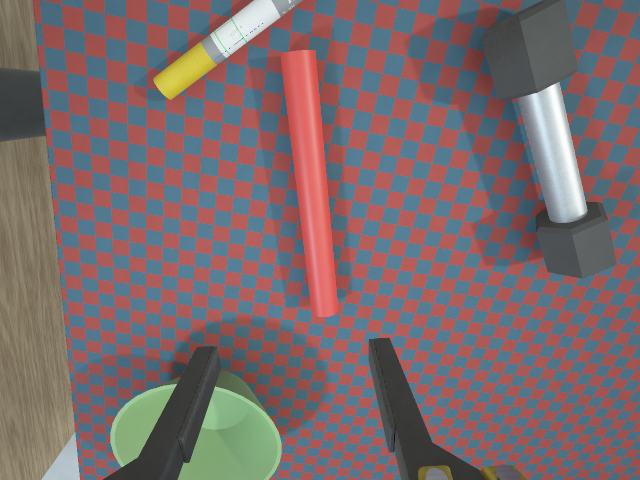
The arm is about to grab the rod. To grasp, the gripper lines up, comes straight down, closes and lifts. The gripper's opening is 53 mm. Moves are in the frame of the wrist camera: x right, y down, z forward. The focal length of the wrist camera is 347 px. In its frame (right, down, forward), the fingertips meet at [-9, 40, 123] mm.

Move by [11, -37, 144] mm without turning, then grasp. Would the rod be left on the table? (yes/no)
yes

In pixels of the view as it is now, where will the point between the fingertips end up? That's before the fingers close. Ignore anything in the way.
[322, 244]

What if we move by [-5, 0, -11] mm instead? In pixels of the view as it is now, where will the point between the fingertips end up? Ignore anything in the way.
[274, 363]

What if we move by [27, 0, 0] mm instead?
[369, 353]
